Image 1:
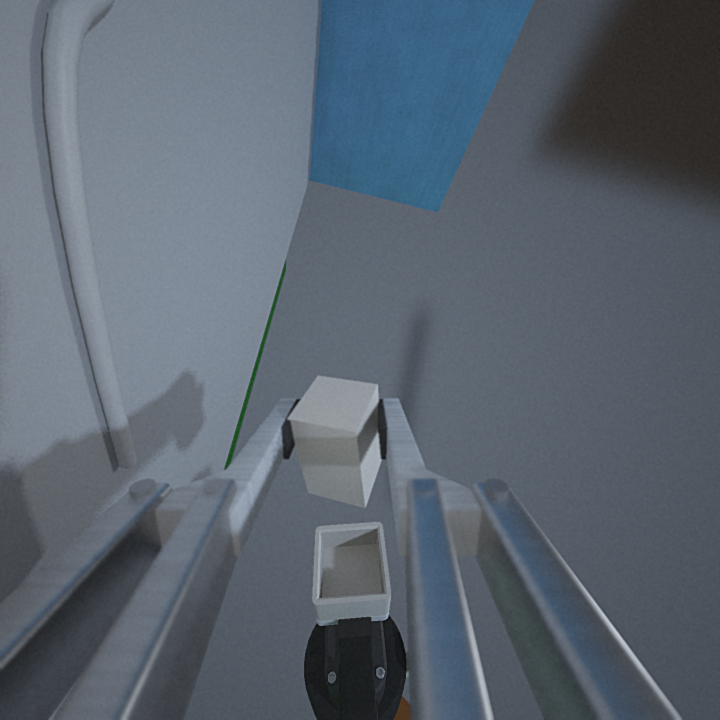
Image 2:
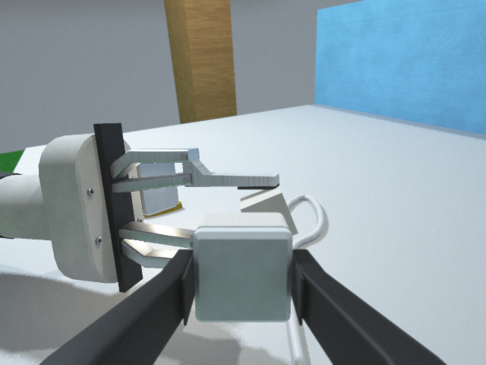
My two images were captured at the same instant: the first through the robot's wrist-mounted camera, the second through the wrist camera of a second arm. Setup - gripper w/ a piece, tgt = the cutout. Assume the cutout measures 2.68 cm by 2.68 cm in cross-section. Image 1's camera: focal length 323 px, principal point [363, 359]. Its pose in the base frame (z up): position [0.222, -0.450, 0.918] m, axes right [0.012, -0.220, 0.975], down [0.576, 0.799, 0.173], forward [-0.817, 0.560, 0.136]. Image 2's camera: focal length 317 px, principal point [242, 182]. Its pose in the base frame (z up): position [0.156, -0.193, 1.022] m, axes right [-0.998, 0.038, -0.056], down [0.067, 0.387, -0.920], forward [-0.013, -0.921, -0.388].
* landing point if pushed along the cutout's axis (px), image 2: [277, 252]
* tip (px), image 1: [346, 474]

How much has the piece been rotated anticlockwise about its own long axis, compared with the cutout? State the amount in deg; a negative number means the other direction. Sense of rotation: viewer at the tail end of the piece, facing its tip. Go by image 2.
-22

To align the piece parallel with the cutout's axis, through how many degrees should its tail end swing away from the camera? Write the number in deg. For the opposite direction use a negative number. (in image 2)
-4

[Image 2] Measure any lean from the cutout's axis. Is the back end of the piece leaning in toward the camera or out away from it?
away

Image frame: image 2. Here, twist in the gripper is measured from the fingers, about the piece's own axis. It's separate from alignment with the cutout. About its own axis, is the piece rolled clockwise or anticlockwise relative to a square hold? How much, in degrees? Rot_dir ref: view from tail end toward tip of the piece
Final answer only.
clockwise, 18°
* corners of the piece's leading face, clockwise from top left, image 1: [331, 447], [382, 458], [365, 508], [308, 492]

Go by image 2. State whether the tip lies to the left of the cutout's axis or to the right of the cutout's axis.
right

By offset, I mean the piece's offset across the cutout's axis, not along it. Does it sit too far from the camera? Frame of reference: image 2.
Yes.

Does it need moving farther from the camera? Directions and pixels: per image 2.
No.
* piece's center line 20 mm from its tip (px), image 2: [266, 213]
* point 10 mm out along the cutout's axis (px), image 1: [350, 547]
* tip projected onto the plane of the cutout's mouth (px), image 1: [348, 528]
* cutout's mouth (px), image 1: [350, 559]
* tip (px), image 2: [269, 221]
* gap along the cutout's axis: 40.4 mm
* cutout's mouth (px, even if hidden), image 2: [242, 251]

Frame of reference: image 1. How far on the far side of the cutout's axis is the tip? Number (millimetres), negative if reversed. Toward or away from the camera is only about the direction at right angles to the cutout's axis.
13.9

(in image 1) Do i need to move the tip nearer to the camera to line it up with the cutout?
yes
